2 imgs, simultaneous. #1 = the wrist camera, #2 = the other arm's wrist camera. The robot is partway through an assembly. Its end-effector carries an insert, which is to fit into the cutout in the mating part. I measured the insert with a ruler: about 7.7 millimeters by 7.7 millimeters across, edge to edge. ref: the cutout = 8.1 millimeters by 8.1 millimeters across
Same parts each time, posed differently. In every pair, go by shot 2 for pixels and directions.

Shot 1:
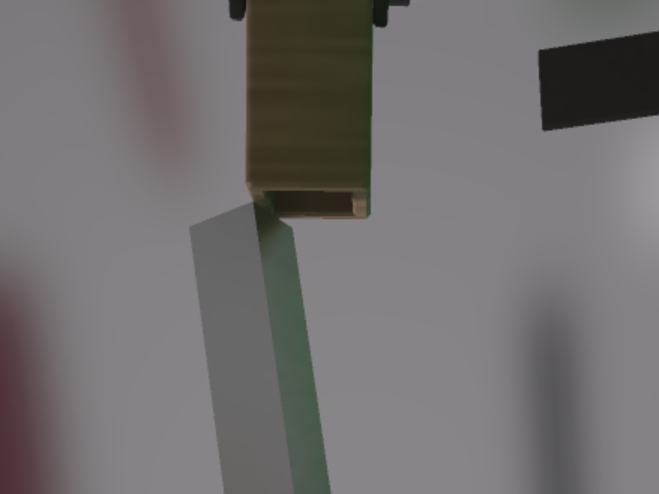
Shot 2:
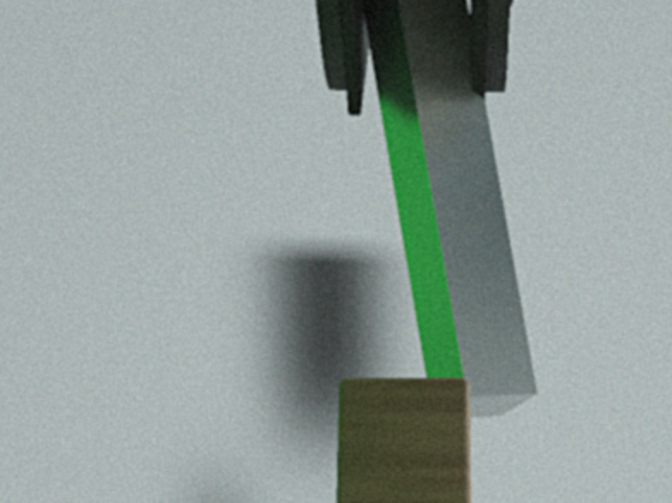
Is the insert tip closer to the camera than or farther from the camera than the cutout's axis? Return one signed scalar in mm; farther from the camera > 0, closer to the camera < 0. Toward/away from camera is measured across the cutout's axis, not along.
3.7
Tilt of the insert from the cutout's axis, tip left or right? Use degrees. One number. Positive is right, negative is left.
9
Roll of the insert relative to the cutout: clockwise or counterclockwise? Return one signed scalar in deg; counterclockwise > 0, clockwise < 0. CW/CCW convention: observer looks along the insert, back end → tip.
25
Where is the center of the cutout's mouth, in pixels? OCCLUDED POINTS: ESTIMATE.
[407, 403]

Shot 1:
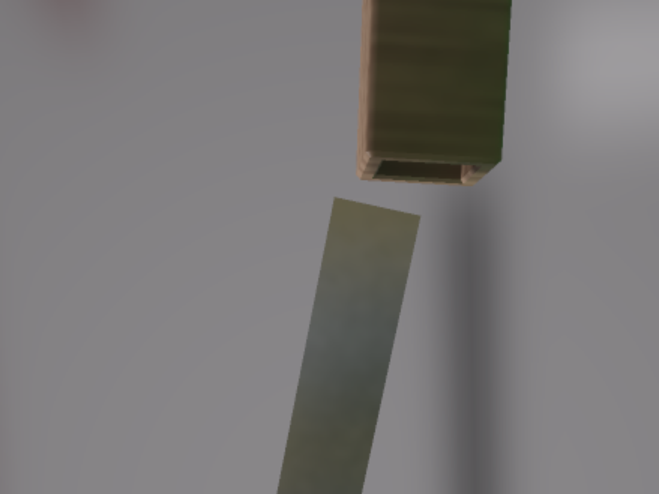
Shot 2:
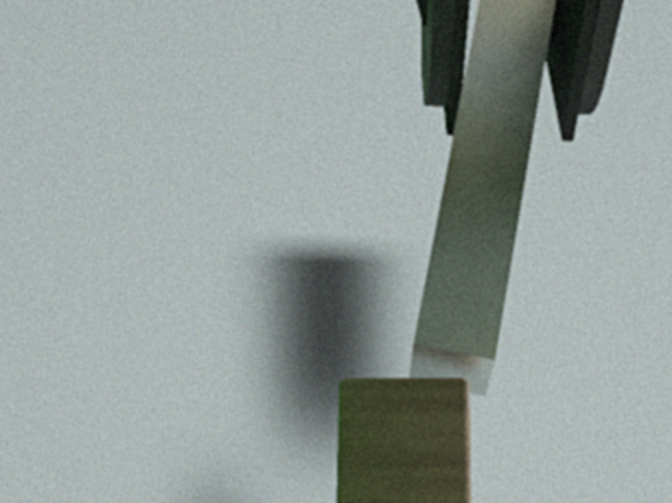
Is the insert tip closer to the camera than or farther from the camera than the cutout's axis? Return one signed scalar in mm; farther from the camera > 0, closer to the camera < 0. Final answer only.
0.4
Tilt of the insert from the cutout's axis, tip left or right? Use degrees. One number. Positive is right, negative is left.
-10
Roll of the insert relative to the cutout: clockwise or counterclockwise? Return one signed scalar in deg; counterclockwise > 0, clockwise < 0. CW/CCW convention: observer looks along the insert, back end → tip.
5
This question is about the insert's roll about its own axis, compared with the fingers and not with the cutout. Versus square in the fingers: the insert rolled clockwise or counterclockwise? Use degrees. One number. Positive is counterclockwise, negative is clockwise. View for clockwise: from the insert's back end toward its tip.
0
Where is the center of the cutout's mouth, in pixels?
[407, 403]

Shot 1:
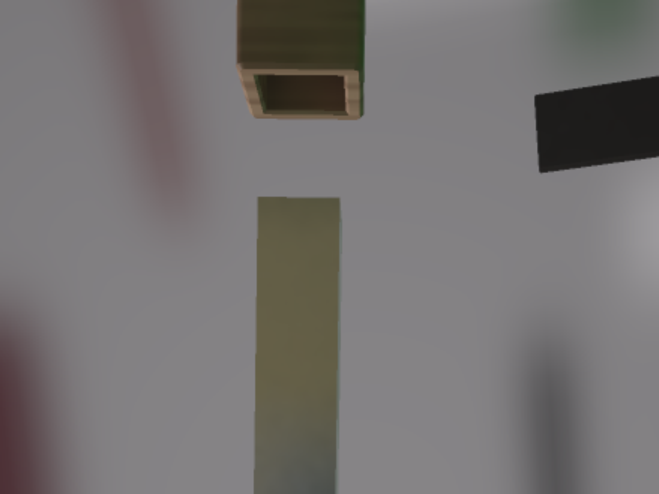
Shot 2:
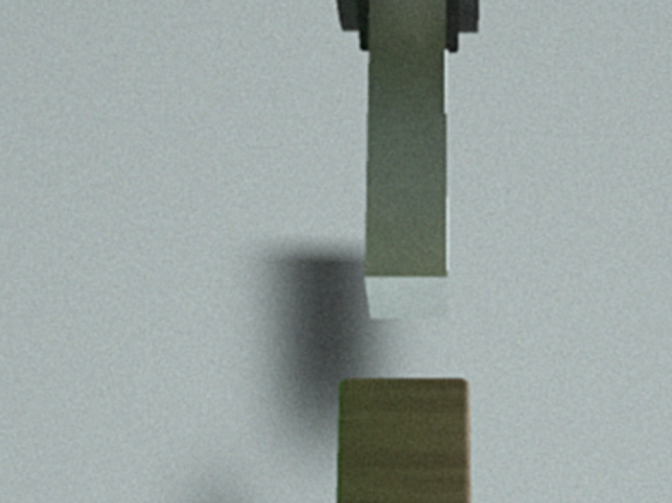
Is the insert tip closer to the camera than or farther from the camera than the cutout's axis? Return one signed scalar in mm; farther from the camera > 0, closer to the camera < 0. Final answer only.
0.0
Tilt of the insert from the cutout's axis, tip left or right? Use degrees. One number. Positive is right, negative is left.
0
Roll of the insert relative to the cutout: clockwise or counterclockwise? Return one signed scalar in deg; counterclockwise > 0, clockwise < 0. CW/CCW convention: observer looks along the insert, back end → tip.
0
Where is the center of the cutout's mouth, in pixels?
[407, 403]

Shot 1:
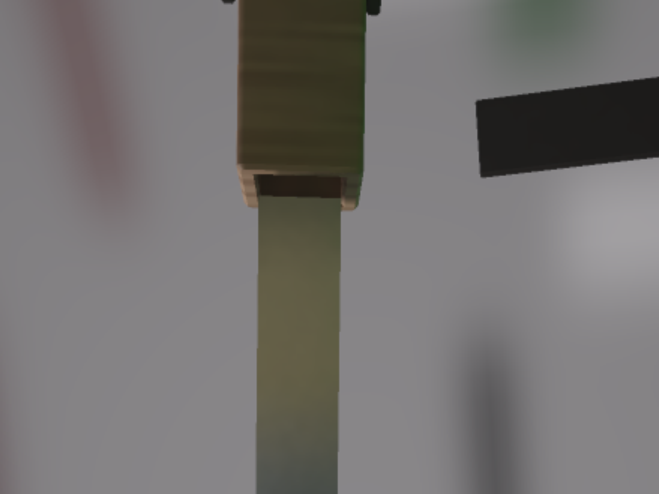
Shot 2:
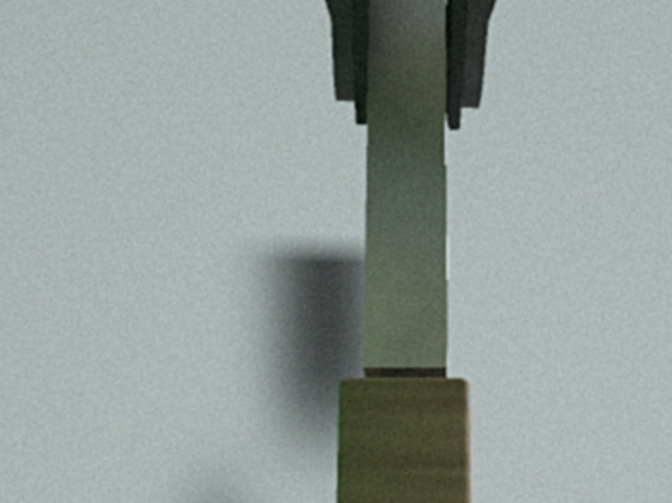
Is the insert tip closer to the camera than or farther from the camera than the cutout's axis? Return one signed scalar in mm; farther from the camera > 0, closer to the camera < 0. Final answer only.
0.0
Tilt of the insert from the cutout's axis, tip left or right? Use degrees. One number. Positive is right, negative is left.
0
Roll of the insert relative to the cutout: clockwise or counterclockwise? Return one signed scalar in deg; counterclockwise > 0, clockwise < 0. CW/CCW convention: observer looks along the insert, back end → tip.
0
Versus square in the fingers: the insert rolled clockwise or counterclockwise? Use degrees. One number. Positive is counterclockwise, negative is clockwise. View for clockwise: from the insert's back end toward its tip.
-4
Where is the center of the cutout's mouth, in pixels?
[407, 403]

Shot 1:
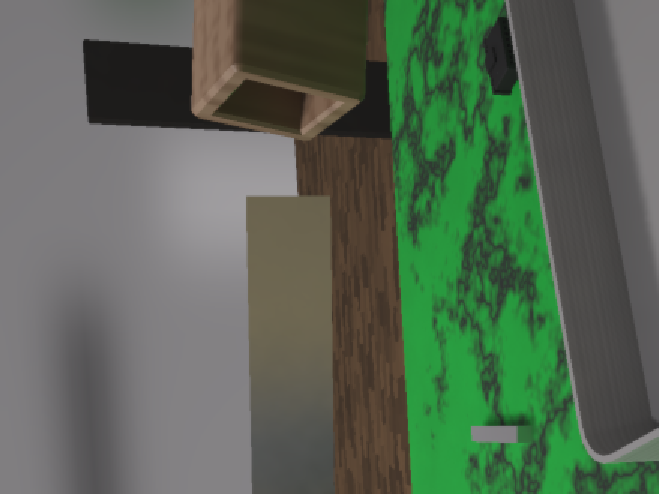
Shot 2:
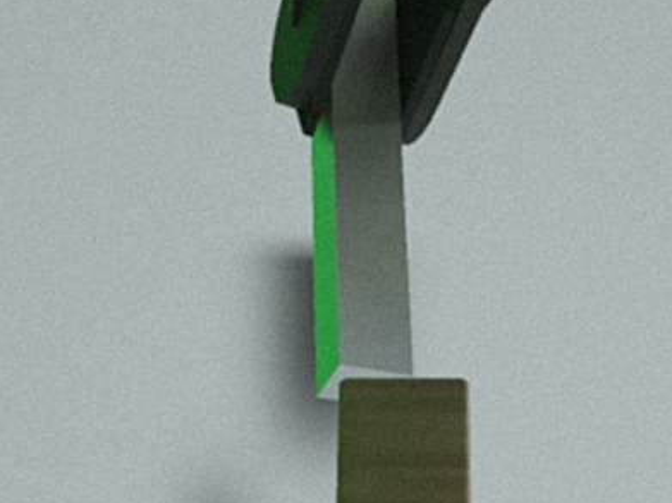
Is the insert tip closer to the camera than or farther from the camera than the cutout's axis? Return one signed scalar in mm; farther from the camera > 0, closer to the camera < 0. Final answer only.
8.3
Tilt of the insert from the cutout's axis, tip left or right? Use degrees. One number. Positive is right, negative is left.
3
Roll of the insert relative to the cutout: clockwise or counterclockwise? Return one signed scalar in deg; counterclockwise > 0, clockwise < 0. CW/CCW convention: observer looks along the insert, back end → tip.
24
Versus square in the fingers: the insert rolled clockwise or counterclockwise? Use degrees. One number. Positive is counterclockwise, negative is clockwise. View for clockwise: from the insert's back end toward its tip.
-4
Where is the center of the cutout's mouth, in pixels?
[407, 403]

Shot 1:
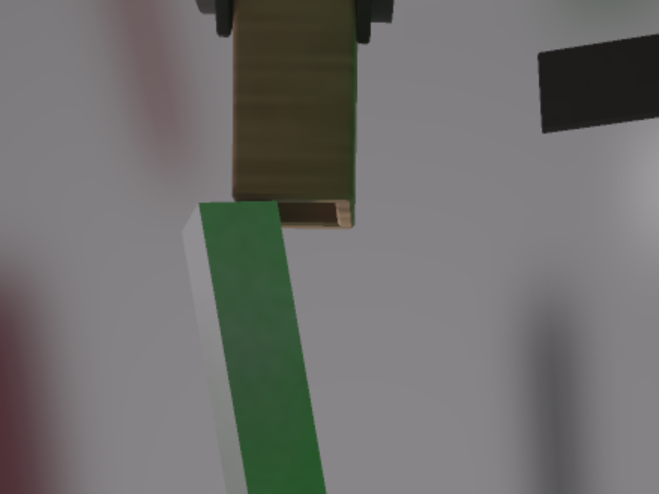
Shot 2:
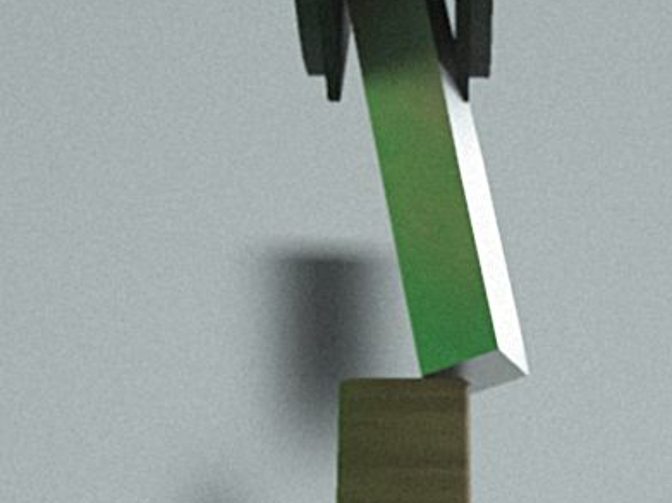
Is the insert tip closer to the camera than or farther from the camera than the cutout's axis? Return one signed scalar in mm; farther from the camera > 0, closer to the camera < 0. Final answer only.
-3.5
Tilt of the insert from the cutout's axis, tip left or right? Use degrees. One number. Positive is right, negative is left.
11
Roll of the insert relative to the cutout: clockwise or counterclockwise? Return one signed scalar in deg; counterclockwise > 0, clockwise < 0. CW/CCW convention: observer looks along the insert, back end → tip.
-23
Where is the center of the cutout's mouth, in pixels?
[407, 403]
